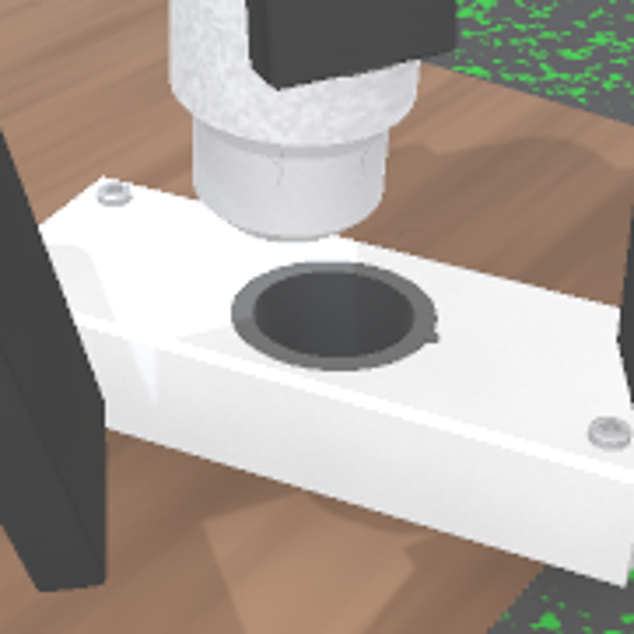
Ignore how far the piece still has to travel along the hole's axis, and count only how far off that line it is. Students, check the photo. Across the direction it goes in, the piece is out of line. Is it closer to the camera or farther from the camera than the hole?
Closer
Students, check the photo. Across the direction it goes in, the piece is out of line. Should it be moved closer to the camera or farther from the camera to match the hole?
Farther
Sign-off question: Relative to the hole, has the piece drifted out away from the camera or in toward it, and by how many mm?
In toward the camera, 18.4 mm
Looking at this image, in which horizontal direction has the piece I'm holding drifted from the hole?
To the left.
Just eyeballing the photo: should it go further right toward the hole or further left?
It should go further right.
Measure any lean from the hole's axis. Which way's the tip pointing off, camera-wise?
Away from the camera.
